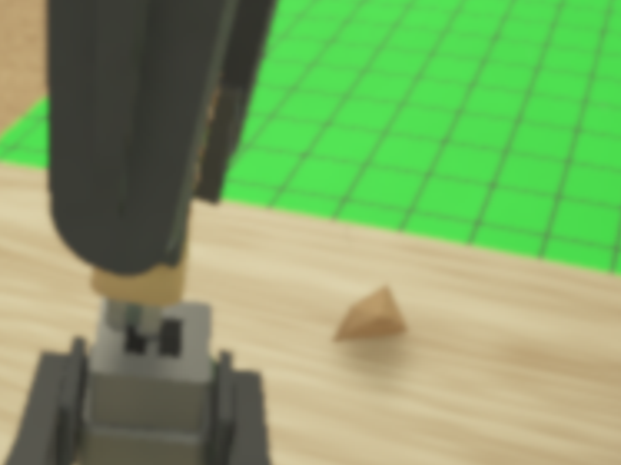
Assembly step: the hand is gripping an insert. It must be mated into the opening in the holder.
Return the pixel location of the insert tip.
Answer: (133, 321)
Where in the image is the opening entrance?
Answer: (153, 335)
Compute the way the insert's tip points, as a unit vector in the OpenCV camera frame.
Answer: [-0.13, 0.74, 0.66]
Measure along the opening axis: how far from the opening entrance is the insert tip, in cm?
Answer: 0.2 cm
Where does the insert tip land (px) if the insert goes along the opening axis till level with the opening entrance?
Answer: (133, 332)
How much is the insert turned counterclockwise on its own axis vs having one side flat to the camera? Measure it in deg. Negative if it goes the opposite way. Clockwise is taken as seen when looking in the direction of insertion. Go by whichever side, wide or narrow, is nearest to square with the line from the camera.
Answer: -3
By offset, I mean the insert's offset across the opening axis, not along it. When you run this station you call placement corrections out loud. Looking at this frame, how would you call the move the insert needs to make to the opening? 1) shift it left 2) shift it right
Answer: 2
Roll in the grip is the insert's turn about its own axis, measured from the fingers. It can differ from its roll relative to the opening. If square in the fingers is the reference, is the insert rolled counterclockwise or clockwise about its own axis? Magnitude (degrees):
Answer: Counterclockwise, 17°
